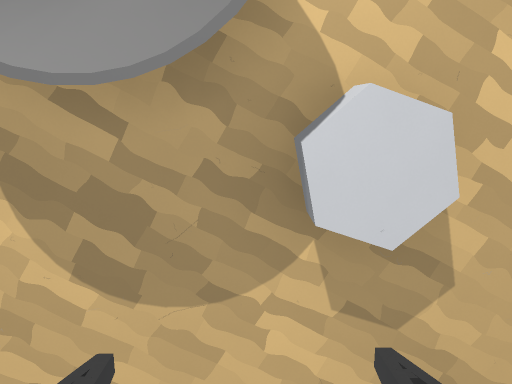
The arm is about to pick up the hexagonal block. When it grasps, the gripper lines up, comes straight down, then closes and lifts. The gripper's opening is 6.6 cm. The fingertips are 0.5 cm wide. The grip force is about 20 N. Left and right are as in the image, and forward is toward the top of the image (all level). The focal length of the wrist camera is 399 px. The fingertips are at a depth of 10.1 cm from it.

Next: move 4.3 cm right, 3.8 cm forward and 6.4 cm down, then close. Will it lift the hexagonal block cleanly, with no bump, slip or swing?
No

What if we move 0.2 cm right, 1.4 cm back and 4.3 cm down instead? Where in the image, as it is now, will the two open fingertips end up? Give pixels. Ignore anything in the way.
(160, 323) and (340, 319)

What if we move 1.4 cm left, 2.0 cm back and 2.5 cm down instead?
(99, 369) and (304, 364)
